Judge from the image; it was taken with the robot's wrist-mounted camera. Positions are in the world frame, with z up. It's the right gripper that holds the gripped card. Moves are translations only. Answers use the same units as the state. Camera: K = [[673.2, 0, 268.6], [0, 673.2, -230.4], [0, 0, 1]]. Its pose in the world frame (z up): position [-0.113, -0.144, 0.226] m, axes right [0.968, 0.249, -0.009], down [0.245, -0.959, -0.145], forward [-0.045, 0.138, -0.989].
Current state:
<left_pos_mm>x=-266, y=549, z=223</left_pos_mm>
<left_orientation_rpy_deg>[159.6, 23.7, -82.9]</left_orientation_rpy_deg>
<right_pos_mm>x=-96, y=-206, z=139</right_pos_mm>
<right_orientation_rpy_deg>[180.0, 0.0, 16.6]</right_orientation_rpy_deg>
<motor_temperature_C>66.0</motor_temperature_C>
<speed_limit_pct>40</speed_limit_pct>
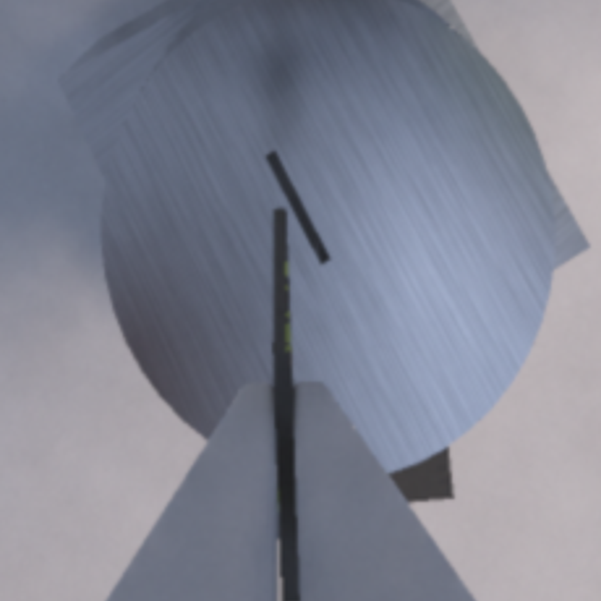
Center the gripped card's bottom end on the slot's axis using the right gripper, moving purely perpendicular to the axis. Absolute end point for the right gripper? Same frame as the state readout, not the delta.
x=-91, y=-211, z=139

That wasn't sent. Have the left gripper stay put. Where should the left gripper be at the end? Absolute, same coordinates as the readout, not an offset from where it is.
x=-266, y=549, z=223
